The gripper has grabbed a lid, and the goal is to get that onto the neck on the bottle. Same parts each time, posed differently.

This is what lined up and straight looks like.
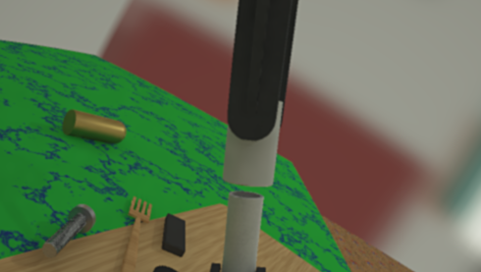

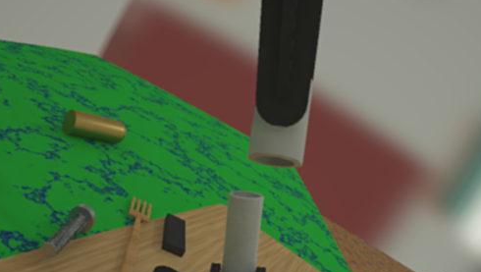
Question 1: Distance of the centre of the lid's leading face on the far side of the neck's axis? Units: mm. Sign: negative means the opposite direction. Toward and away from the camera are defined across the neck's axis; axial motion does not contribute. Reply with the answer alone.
-10.0
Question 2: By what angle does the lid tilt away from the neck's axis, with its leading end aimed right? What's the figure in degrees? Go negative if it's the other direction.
-2
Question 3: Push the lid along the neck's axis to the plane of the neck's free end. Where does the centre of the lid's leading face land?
(269, 203)

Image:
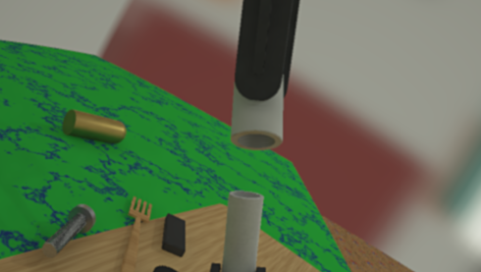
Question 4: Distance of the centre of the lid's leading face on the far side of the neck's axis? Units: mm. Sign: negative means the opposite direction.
-1.2
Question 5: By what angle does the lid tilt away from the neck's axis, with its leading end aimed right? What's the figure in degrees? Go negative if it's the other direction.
4
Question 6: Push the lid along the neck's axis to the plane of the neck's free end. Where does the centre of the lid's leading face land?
(250, 195)

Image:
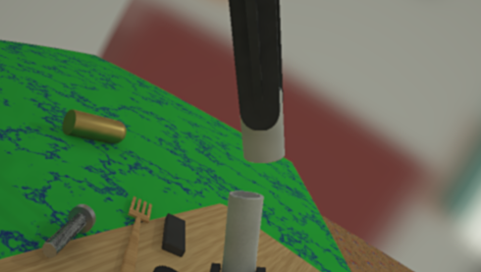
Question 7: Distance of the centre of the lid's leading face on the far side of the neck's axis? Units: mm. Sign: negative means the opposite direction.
30.2
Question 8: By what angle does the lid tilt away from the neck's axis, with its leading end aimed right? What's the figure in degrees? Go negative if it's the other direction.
10
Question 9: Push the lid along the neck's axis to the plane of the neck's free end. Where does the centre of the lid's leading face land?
(261, 181)

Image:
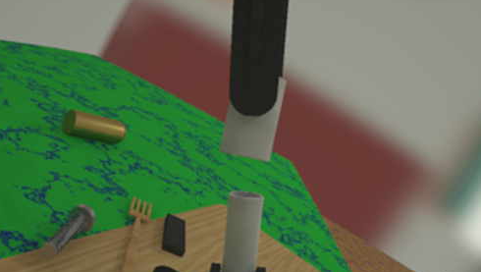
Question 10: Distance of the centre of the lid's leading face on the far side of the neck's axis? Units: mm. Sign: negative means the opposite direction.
0.4
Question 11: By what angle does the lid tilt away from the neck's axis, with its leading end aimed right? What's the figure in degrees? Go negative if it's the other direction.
-6
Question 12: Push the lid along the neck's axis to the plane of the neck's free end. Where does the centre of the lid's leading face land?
(240, 193)

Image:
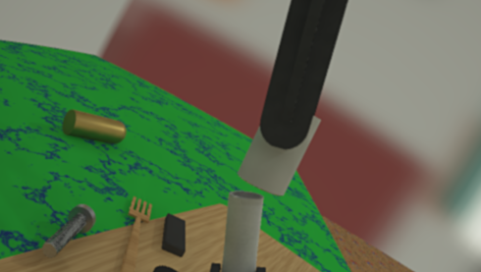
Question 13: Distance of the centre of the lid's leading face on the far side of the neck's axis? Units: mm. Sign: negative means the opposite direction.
-1.7
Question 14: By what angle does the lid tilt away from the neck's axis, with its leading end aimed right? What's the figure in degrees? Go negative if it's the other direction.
-19
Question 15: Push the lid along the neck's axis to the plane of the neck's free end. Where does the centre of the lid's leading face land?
(259, 197)

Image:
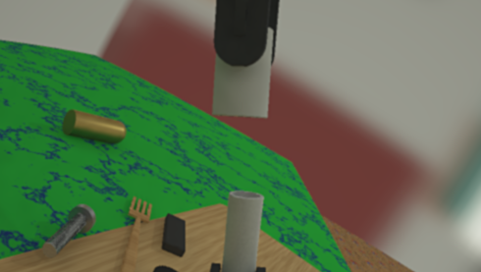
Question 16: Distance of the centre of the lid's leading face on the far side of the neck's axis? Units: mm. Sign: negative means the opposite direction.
-7.0
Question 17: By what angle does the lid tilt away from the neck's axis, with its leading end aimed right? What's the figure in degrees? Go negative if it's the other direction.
3
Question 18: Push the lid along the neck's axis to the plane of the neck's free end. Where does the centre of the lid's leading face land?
(231, 197)

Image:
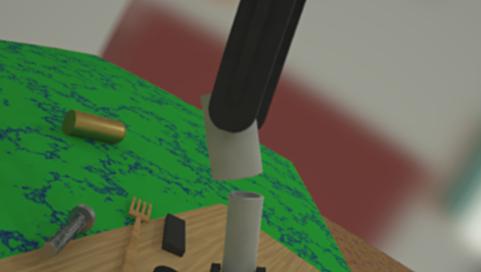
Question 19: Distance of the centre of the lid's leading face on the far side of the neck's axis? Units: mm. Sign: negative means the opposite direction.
-0.2
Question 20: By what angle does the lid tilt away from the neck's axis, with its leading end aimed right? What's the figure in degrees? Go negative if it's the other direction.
13
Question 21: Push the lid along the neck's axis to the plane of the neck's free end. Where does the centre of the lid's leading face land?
(235, 193)
